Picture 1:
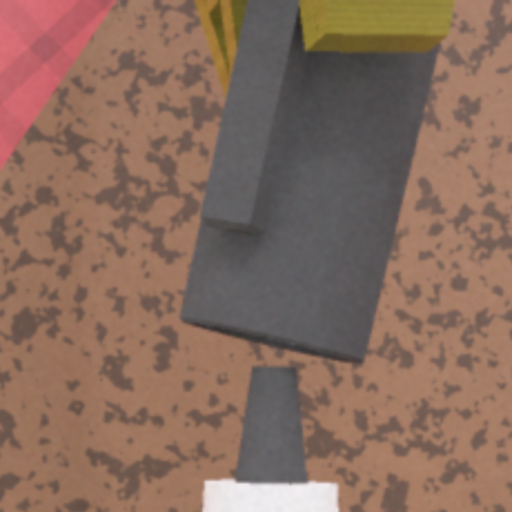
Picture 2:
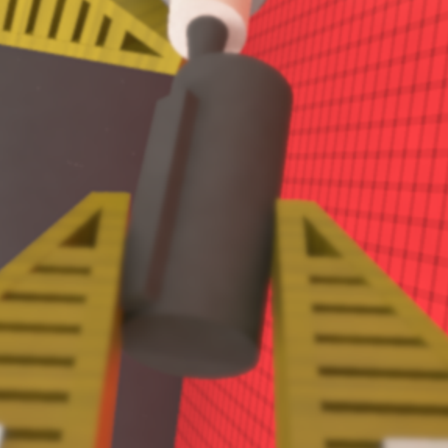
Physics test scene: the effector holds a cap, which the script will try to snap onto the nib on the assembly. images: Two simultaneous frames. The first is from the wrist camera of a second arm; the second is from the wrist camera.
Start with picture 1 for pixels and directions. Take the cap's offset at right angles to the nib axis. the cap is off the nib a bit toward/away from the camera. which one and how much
away, 4.3 mm
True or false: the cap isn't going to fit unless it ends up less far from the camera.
True
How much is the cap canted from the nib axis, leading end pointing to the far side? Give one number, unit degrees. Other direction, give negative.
1
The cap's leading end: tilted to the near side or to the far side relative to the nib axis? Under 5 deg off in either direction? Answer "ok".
ok
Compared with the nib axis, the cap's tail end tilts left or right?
Right
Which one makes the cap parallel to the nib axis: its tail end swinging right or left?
Left
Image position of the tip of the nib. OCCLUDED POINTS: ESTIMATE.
[274, 367]
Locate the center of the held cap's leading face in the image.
[271, 342]
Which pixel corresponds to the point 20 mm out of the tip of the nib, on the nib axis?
[280, 118]
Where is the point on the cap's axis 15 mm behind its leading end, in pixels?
[311, 167]
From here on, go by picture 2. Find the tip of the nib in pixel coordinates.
[202, 74]
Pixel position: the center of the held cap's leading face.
[233, 93]
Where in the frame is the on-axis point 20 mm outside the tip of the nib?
[191, 177]
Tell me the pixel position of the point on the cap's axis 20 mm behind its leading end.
[211, 217]
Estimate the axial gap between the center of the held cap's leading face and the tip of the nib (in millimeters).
2.2
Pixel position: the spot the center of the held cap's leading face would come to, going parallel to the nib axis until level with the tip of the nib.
[233, 82]
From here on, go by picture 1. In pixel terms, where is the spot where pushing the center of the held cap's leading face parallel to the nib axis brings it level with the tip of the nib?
[270, 369]
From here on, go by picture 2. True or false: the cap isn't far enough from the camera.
False
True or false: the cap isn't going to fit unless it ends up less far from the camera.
True
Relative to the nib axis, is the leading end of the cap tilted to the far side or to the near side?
Near side
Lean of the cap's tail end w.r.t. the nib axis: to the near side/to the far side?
Far side
